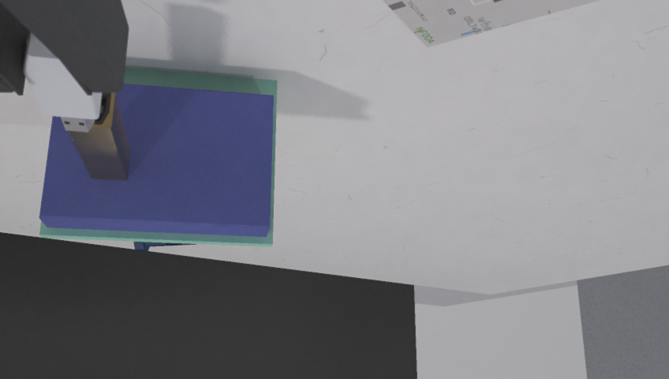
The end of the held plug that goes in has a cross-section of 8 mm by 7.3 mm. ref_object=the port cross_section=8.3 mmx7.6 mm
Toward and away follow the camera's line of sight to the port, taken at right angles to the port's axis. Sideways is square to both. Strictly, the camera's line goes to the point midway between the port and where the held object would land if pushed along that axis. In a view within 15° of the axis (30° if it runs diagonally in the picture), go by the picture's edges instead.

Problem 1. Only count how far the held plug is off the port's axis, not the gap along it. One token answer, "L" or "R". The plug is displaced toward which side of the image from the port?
L
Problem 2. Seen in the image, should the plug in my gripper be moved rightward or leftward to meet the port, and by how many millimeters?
Rightward, 3.8 mm
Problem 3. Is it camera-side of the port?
Yes.
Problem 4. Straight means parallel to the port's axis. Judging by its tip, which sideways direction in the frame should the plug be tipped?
Right
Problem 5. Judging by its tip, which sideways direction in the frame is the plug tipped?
Left
